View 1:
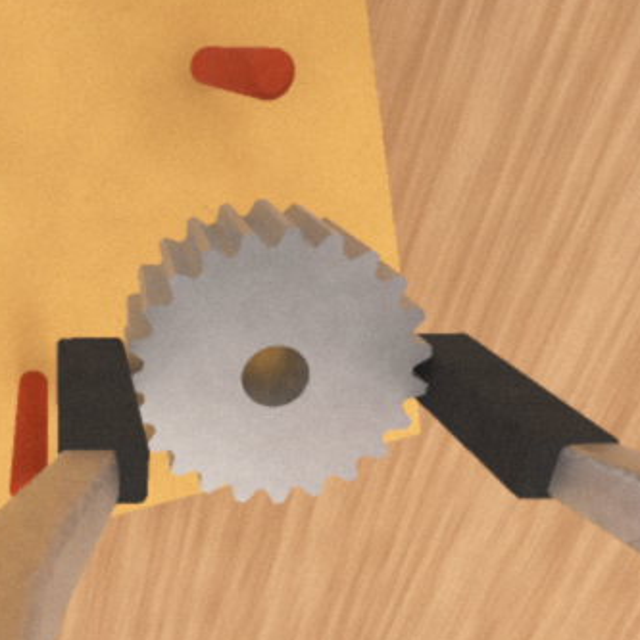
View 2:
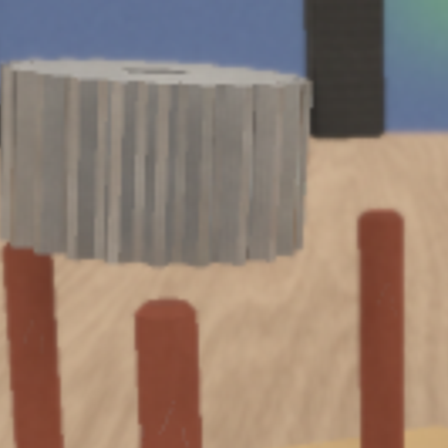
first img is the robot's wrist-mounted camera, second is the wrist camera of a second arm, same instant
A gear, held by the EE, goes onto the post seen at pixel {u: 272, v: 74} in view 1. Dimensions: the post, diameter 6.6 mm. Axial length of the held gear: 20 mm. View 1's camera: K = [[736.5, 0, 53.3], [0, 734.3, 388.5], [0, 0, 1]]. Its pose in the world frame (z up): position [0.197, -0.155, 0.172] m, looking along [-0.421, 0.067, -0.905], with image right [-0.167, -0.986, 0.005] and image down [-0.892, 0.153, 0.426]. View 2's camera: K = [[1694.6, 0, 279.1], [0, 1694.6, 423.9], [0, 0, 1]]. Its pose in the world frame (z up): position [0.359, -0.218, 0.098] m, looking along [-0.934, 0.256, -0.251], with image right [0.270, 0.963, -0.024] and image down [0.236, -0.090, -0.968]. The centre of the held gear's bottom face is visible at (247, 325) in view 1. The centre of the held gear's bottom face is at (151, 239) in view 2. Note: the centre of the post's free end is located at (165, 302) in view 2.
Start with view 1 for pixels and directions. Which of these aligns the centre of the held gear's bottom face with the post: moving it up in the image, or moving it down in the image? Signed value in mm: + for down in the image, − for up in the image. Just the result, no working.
-35
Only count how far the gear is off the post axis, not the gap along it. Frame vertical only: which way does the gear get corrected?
Toward the top
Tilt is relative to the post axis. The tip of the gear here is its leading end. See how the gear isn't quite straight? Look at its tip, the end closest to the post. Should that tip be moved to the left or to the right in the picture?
Left
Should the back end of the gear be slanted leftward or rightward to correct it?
It should be slanted rightward.
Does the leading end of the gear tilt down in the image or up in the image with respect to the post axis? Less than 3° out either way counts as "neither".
neither
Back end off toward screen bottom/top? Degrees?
Toward screen top, 2°
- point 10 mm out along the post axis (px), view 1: (295, 78)
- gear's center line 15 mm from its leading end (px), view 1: (267, 361)
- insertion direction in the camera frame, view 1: [0.00, -0.43, 0.90]
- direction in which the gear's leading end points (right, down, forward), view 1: [0.07, -0.40, 0.91]
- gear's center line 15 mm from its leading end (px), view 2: (155, 116)
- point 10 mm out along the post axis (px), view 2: (161, 206)
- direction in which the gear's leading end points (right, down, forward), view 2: [-0.05, 0.96, 0.27]
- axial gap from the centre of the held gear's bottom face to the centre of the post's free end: 2 mm
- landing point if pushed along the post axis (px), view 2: (151, 252)
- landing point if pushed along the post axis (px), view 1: (245, 321)
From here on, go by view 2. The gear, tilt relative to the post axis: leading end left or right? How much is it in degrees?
4° left
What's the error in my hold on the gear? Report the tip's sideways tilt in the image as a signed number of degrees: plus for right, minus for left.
-4°
